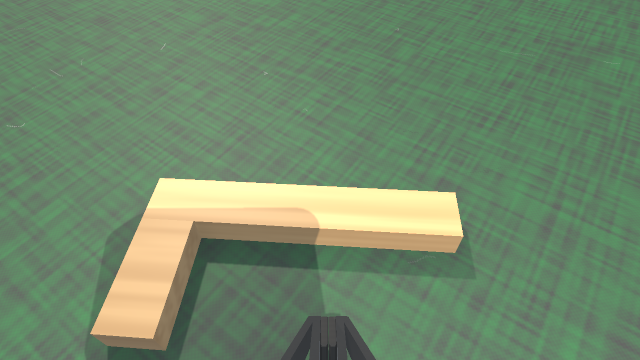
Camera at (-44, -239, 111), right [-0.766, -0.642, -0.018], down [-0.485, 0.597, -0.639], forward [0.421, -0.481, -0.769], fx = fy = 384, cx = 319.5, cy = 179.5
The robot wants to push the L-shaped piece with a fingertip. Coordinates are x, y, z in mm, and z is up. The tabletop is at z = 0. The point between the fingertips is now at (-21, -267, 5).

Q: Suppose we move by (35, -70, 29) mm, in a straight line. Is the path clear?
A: Yes

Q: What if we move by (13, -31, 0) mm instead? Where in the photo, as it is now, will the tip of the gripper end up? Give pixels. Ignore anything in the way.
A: (358, 225)

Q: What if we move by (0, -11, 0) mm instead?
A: (352, 295)

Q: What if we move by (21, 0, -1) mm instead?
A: (272, 279)
